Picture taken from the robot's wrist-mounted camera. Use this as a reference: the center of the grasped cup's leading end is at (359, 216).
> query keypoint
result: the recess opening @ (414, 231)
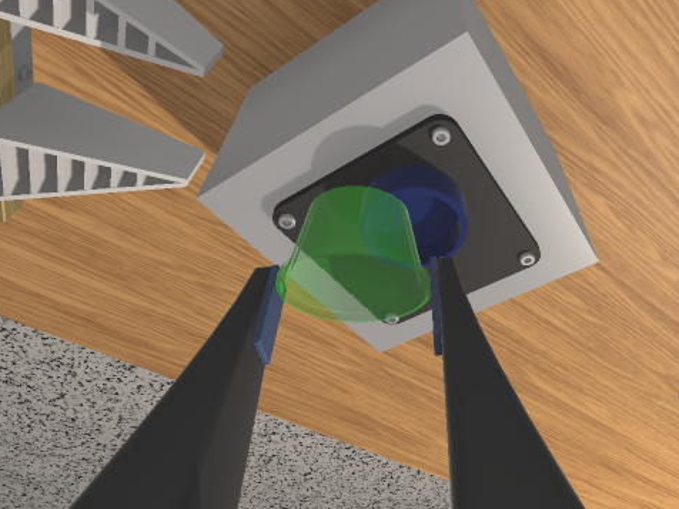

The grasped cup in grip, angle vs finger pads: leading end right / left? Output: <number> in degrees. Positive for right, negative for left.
1

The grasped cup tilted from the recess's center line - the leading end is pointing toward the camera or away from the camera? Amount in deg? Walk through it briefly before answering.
Leading end at (359, 216)
20 mm back along its center line: (355, 282)
If it were straight, that would be at (353, 270)
The difference has a component of 15.1 px away from the camera
At about 2.86 px/mm, that's 15.1 / 2.86 = 5.3 mm
Its tail end leans asin(5.3 / 20) = 15° that way, so its leading end points toward the camera
So: 15° toward

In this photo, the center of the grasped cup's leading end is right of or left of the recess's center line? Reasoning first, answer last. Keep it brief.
Leading end at (359, 216), recess at (414, 231)
Gap along the axis ≈ 17.9 mm
Pushed straight in, it lands at (363, 177)
Its miss has a component of 52.5 px left
Scale that way ≈ 3.27 px/mm
Offset = 52.5 / 3.27 = 16.1 mm
So: left

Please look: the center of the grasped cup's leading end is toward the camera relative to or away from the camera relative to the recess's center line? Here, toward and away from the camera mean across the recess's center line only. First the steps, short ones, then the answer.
Leading end at (359, 216), recess at (414, 231)
Gap along the axis ≈ 17.9 mm
Pushed straight in, it lands at (363, 177)
Its miss has a component of 51.5 px toward the camera
Scale that way ≈ 2.55 px/mm
Offset = 51.5 / 2.55 = 20.2 mm
So: toward
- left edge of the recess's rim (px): (366, 229)
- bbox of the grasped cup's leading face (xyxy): [309, 185, 408, 242]
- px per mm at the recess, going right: 3.1
